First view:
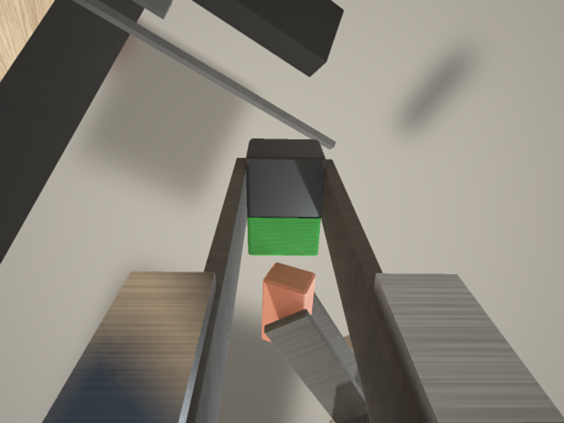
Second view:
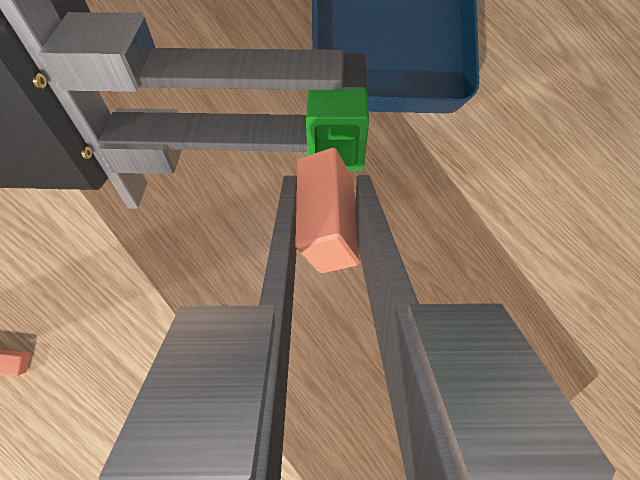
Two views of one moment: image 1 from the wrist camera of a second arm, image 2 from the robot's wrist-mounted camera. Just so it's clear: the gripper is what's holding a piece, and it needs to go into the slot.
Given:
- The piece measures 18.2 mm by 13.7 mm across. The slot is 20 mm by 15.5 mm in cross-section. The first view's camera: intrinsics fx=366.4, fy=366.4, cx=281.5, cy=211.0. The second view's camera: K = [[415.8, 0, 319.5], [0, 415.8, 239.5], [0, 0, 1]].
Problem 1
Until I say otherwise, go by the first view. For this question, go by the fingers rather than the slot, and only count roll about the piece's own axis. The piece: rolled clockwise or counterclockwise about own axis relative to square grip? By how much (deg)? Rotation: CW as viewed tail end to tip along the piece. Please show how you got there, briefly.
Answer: Across its tip, its midline runs from (271, 270) to (309, 281)
Square in the fingers, that would run from (269, 275) to (310, 275)
So it's rolled about 25° counterclockwise
So: Counterclockwise, 25°

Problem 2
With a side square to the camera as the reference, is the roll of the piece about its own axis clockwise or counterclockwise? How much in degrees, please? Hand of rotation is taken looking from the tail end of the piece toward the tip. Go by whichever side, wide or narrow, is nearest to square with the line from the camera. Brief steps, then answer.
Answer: Across its tip, its midline runs from (271, 270) to (309, 281)
Square to the camera, that would run from (269, 274) to (310, 277)
So it's rolled about 18° counterclockwise
So: Counterclockwise, 18°

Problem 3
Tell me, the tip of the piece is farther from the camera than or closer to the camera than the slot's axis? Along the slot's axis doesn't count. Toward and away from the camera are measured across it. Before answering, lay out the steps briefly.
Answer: The first view: tip at (289, 275), slot at (282, 240)
The second view: tip at (326, 169), slot at (336, 146)
Let g be the gap along the axis, d the offset away from the first view's camera, and s the offset to the right in the first view
s ≈ 3.3 mm
In the first view it looks 13.8 mm out along the axis: 0.85 g - 0.53 d + 0.01 s = 13.8
In the second view it looks -3.5 mm across the axis (right is positive): 1.0 d - 0.04 s = -3.5
Solving: g = 14.1 mm, d = -3.4 mm
So: Closer

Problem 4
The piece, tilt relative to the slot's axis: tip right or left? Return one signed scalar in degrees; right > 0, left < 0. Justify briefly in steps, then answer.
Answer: Tip at (289, 275)
20 mm back along its center line: (287, 312)
If it were straight, that would be at (288, 314)
The difference has a component of 1.0 px left
At about 2.37 px/mm, that's 1.0 / 2.37 = 0.4 mm
Its tail end leans asin(0.4 / 20) = 1° that way, so its tip points right
So: 1

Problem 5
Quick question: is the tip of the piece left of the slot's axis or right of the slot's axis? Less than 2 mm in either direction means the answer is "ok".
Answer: Right

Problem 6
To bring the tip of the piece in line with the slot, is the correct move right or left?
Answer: Left

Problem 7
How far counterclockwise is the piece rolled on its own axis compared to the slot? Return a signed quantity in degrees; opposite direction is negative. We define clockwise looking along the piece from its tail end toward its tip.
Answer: 23
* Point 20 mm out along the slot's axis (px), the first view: (281, 282)
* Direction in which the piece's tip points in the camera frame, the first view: [0.04, -0.87, -0.49]
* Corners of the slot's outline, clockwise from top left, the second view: (314, 124), (360, 124), (357, 166), (315, 166)
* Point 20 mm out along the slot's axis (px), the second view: (336, 189)
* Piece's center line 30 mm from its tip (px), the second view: (328, 246)
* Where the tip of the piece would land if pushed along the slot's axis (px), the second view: (326, 139)
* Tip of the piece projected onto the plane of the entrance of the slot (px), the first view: (291, 245)

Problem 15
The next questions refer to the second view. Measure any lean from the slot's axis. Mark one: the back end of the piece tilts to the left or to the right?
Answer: right

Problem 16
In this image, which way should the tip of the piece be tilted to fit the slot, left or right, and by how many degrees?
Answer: Right, 2 degrees
